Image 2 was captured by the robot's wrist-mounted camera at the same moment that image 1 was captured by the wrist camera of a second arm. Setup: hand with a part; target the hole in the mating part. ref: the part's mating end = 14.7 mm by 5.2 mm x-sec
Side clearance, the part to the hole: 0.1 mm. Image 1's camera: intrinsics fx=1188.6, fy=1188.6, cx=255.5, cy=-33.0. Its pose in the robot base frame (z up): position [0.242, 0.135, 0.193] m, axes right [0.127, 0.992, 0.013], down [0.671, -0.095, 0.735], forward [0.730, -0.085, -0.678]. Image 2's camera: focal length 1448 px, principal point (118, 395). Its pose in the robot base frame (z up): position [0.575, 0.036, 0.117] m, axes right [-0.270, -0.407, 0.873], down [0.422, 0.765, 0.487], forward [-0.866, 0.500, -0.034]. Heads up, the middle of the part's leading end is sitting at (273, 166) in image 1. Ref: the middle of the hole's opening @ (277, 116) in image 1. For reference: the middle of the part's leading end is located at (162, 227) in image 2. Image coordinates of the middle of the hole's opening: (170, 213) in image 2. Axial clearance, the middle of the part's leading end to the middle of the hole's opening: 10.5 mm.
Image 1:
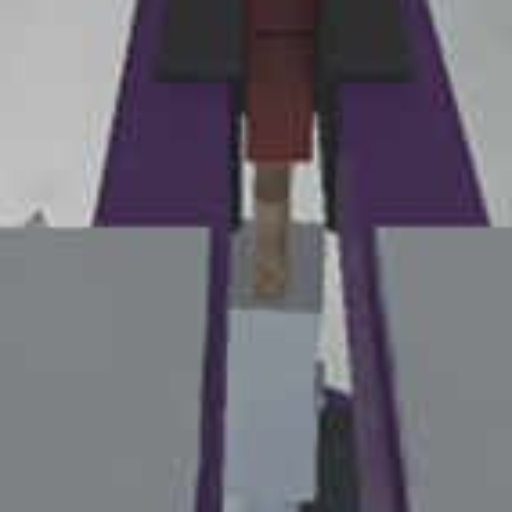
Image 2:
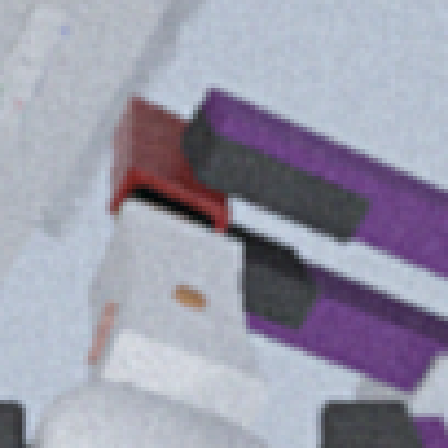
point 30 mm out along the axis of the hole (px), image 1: (275, 274)
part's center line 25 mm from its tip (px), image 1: (271, 290)
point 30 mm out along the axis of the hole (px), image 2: (174, 281)
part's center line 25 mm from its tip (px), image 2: (164, 287)
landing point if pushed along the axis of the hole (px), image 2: (161, 206)
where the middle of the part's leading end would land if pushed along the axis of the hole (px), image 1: (273, 107)
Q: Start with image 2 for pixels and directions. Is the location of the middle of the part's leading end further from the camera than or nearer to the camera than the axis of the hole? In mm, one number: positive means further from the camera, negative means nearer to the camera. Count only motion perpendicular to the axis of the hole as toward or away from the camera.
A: -1.3
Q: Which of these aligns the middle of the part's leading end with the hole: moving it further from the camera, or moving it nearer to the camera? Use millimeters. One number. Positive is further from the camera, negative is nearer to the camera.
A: 1.3
